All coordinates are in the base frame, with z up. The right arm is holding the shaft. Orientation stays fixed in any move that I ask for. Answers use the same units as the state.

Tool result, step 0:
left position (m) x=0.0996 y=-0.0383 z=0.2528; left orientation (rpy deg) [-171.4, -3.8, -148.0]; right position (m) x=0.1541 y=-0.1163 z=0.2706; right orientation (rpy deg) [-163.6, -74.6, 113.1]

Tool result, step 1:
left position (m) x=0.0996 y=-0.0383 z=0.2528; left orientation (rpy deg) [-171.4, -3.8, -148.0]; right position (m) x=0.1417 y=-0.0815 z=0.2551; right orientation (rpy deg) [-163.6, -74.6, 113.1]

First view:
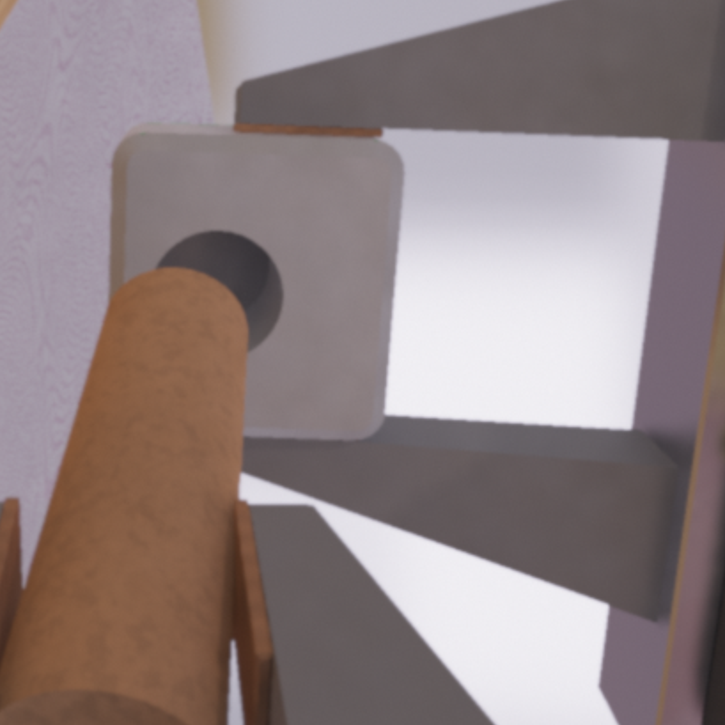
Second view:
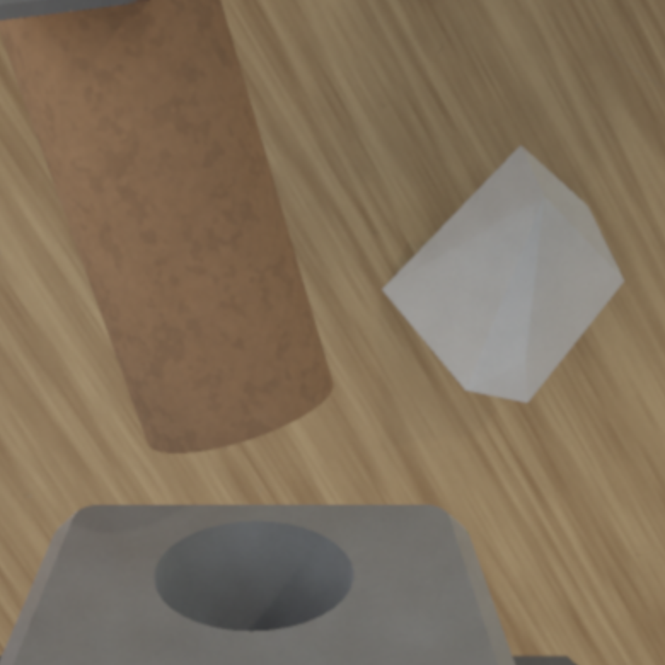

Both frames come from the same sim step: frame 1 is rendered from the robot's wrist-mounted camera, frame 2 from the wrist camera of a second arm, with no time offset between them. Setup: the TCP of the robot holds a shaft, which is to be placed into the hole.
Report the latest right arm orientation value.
[-163.6, -74.6, 113.1]
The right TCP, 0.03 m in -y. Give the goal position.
x=0.1417 y=-0.1115 z=0.2551
